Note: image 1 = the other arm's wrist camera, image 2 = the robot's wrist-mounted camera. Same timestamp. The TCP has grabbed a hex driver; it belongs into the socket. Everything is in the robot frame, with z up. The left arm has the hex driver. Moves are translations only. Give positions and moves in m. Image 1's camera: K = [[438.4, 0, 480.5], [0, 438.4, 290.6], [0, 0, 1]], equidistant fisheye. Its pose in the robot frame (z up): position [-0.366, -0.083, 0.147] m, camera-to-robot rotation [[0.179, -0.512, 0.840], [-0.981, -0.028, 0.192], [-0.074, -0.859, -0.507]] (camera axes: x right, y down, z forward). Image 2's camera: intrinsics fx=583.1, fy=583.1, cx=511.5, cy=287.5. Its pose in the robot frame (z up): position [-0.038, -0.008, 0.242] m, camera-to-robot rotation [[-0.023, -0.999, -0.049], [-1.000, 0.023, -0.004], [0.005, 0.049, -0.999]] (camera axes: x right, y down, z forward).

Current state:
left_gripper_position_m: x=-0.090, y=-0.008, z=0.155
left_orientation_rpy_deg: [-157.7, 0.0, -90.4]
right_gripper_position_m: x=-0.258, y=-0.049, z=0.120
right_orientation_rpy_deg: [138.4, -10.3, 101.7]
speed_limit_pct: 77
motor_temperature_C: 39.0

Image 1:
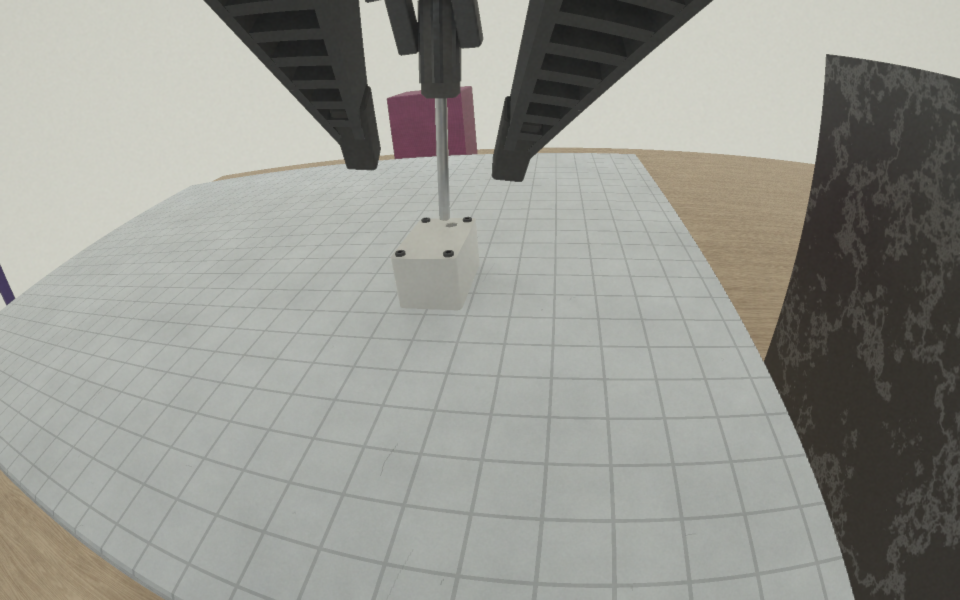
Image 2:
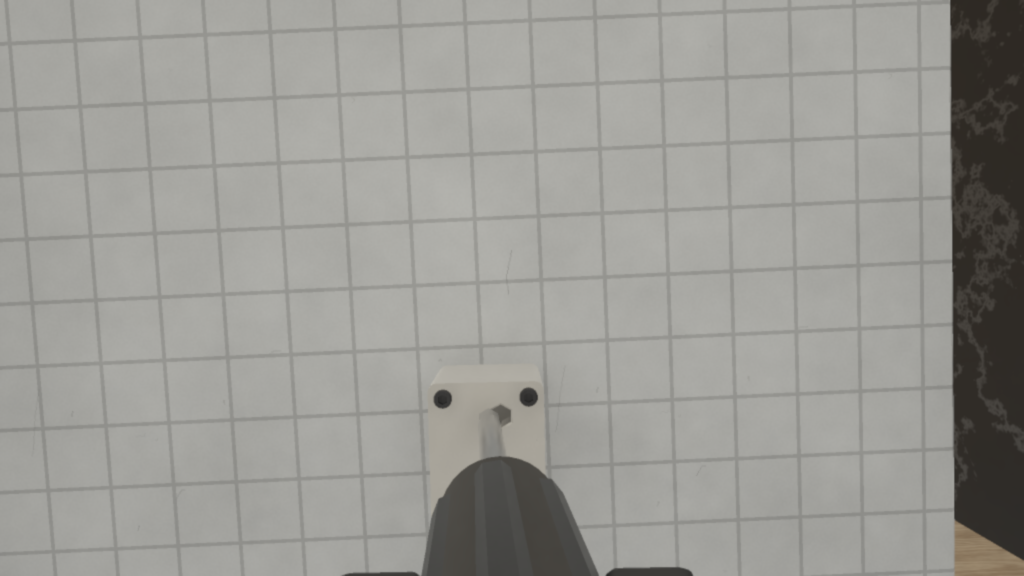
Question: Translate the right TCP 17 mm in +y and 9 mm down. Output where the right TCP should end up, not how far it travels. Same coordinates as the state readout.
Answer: x=-0.258, y=-0.032, z=0.111

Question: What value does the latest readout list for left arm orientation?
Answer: [-157.7, 0.0, -90.4]
